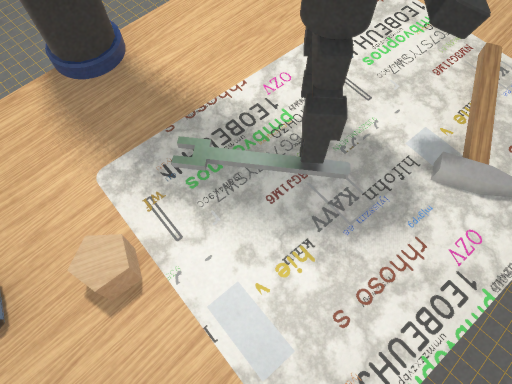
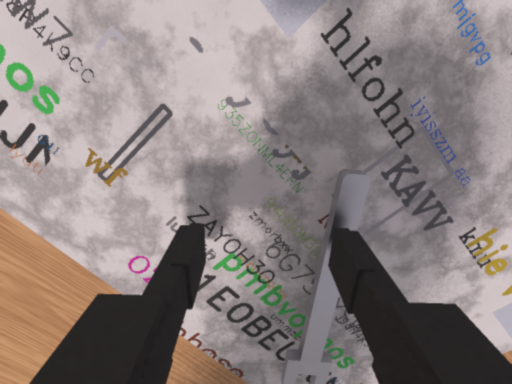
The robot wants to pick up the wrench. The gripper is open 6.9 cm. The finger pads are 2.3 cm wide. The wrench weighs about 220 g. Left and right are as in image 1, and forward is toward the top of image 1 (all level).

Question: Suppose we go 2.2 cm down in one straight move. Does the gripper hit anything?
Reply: Yes.
